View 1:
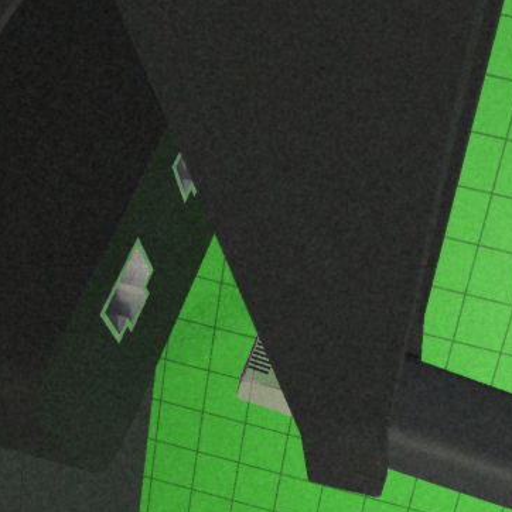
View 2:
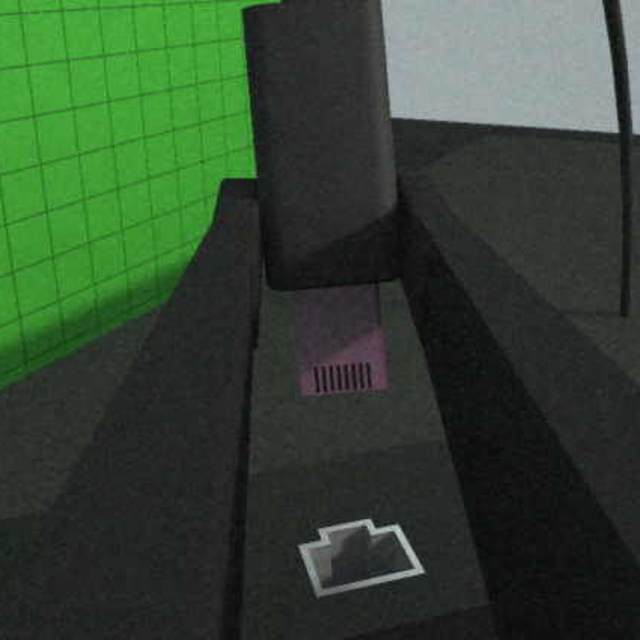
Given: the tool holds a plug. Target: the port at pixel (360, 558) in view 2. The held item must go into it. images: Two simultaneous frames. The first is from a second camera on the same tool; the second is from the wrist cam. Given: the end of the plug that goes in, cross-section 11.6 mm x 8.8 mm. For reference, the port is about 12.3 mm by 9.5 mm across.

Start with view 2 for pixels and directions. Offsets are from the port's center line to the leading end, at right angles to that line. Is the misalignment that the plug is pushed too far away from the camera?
Yes

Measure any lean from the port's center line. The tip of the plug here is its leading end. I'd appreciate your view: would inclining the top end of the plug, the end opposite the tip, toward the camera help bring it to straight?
Yes

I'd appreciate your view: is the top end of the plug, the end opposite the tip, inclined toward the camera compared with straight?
No

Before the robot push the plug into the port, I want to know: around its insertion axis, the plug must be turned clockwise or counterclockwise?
Counterclockwise

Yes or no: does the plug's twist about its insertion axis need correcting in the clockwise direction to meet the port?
No

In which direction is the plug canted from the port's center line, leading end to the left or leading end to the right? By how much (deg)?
right, 3.6°

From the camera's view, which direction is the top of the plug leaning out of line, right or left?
Left
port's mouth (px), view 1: [128, 291]
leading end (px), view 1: [248, 360]
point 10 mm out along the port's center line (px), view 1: [188, 306]
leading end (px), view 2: [342, 386]
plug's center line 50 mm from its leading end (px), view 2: [311, 20]
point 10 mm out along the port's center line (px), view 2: [359, 493]
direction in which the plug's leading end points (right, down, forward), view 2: [0.09, 0.99, 0.07]
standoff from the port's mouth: 18.7 mm
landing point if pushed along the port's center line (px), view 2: [345, 501]
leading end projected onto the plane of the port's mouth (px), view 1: [143, 333]

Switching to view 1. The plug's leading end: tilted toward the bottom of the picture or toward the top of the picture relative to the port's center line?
up
